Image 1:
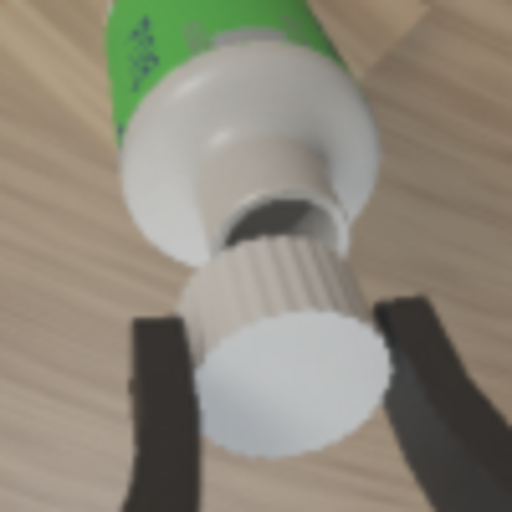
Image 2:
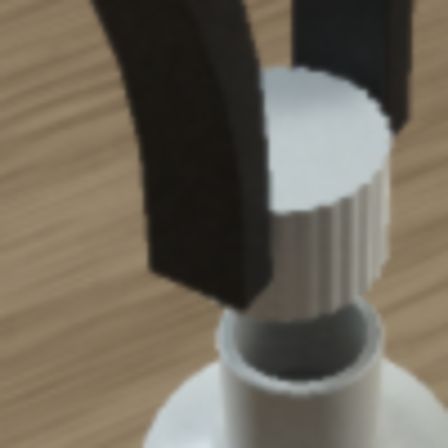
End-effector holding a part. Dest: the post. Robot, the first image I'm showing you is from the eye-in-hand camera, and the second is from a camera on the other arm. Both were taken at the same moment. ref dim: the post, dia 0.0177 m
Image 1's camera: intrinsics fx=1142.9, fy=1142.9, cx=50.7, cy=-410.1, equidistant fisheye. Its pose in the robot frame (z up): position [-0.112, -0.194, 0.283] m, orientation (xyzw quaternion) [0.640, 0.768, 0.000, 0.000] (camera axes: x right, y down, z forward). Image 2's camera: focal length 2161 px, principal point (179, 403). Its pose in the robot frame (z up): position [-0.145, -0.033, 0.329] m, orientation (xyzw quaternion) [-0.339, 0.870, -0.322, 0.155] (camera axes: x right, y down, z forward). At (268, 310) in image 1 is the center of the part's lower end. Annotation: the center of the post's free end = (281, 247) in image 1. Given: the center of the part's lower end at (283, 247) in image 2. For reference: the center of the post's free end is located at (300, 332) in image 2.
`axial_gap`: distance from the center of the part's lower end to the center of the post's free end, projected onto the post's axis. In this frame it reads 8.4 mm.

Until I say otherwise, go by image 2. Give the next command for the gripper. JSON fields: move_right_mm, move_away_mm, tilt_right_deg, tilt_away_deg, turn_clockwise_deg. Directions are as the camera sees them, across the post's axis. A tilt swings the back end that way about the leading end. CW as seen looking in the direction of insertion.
{"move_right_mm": 1.7, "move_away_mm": -4.4, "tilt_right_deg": 0, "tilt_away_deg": 0, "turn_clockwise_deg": 0}
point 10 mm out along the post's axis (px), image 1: (297, 291)
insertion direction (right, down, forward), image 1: [0.00, 0.00, 1.00]
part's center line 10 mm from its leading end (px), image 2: (281, 176)
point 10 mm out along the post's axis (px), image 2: (299, 265)
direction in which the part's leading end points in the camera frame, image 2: [0.05, 0.67, 0.74]
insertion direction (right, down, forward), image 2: [0.05, 0.67, 0.74]
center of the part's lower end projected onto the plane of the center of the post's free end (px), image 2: (284, 303)
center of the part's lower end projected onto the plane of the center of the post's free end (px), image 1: (256, 272)
